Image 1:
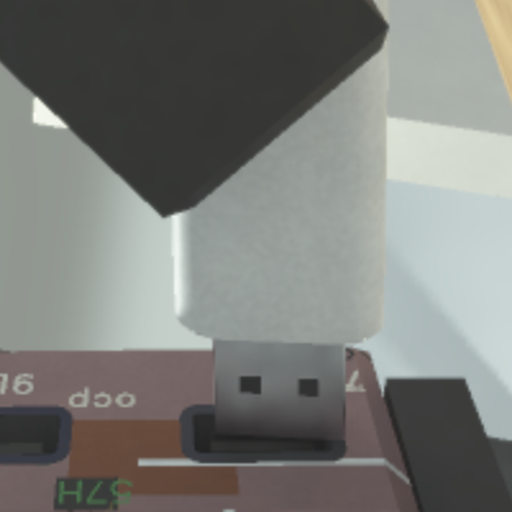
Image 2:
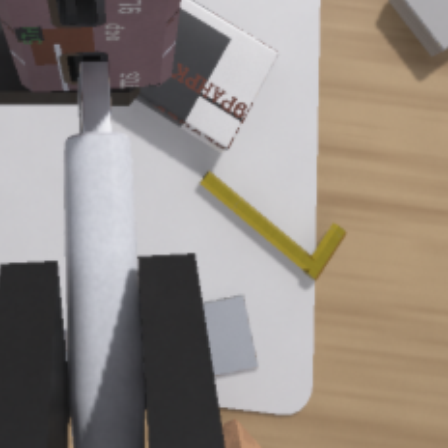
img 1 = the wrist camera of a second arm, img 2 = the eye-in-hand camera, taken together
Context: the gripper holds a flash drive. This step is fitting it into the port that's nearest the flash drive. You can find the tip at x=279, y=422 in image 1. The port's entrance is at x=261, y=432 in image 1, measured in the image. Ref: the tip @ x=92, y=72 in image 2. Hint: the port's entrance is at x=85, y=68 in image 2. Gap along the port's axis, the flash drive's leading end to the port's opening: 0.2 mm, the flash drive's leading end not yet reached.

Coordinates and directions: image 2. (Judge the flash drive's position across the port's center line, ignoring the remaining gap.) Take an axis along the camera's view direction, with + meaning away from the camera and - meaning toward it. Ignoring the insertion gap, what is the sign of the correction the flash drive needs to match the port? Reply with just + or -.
-

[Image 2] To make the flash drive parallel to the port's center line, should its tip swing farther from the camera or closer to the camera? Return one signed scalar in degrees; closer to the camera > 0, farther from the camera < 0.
0

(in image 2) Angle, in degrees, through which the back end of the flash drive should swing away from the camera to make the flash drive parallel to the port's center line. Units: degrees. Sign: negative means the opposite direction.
0

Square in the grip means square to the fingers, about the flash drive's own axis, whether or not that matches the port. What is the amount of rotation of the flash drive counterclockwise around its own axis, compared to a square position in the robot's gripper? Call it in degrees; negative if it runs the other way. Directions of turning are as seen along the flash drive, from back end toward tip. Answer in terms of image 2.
-6

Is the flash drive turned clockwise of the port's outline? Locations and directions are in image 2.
Yes.

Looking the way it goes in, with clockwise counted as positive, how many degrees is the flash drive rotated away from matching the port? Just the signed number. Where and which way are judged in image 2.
+5

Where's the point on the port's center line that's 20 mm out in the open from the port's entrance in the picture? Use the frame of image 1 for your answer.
x=258, y=241

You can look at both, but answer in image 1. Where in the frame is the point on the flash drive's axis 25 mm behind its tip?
x=276, y=183

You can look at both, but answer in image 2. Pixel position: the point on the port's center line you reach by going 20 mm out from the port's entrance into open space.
x=89, y=197

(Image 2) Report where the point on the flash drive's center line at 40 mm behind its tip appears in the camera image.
x=103, y=350

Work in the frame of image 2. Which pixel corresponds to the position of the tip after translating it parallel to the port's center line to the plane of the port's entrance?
x=92, y=71

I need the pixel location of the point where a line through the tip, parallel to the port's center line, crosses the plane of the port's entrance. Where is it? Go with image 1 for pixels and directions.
x=279, y=423
